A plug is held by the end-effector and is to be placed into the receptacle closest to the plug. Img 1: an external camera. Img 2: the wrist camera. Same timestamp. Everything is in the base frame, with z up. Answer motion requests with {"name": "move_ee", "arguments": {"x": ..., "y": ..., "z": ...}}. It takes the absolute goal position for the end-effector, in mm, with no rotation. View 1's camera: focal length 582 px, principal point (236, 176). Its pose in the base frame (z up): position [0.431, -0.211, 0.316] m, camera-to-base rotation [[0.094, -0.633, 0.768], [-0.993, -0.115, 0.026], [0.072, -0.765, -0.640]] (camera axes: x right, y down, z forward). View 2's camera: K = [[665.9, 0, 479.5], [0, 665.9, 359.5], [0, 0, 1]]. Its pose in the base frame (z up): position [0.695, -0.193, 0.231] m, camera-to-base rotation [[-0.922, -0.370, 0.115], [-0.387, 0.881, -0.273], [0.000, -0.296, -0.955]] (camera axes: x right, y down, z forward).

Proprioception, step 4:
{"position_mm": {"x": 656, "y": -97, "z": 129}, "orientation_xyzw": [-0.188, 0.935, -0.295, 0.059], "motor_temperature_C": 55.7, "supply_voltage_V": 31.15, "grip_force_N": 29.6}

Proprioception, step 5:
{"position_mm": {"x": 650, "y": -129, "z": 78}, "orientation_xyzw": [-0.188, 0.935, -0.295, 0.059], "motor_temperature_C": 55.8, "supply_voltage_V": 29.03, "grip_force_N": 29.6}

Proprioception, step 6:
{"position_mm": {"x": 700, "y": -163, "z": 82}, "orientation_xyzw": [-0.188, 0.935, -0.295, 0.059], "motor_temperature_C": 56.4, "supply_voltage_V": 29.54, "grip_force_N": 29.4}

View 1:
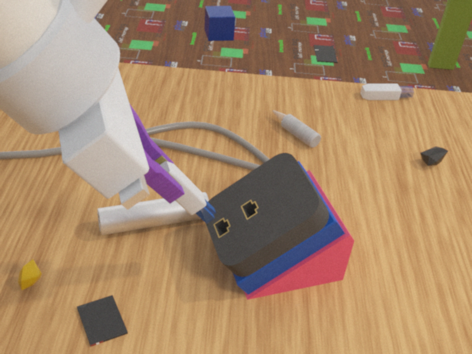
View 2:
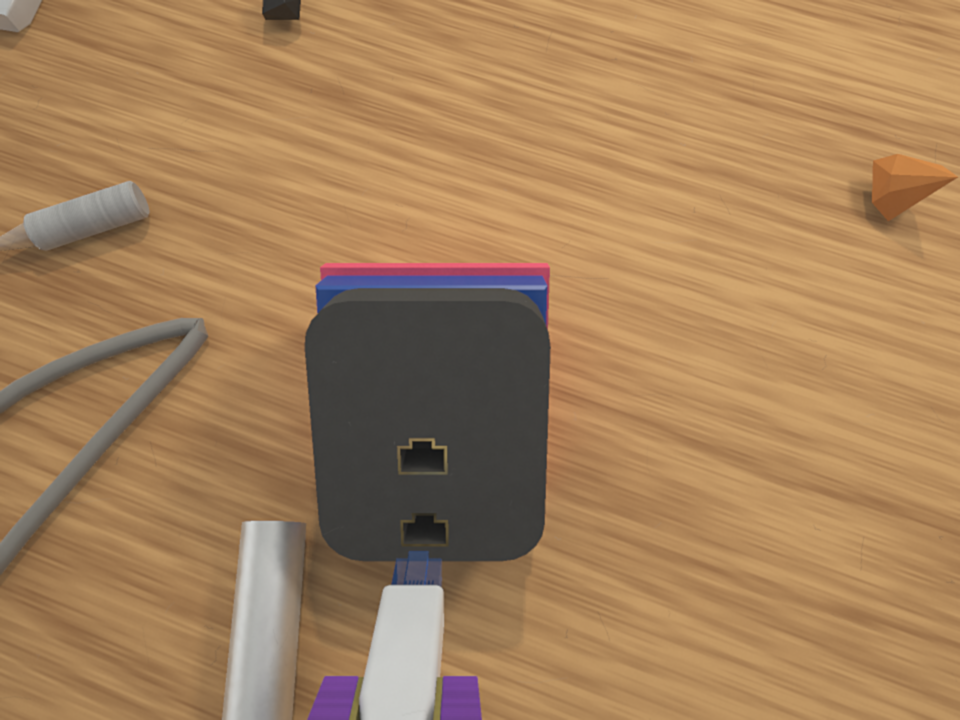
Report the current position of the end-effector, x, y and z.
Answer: {"x": 700, "y": -163, "z": 82}
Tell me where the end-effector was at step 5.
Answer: {"x": 650, "y": -129, "z": 78}
